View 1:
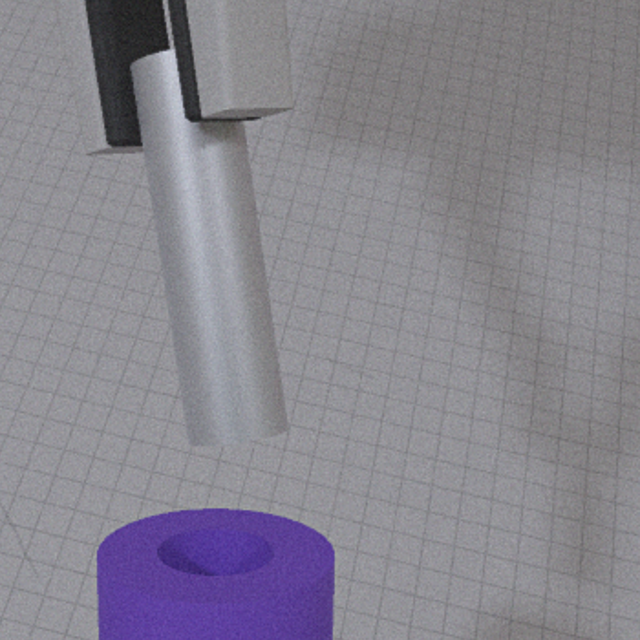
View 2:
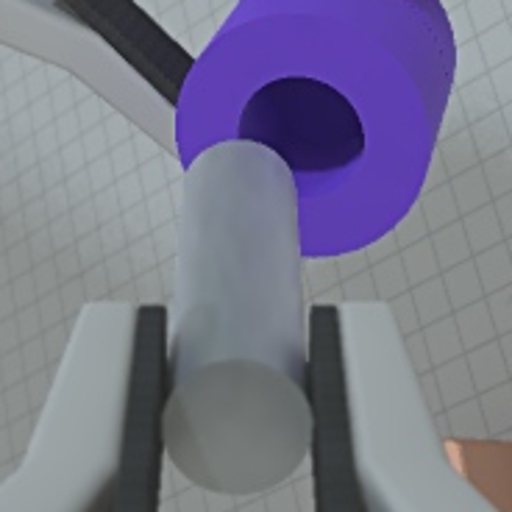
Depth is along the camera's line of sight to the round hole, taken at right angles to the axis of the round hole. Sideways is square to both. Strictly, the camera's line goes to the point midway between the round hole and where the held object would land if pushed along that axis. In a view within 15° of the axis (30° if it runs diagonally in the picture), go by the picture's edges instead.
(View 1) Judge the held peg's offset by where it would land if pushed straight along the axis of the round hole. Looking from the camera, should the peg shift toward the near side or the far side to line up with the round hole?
Far side
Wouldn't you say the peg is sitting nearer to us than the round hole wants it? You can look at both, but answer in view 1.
Yes
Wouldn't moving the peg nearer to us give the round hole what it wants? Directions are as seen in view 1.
No
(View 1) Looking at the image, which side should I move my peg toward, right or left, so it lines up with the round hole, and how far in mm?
Left, 2.4 mm
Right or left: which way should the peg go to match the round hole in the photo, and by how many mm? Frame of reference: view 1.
Left, 2.4 mm
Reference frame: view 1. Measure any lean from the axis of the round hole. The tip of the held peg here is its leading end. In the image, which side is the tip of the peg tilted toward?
Right
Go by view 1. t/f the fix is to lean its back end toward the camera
true
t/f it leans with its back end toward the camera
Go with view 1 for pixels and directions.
false
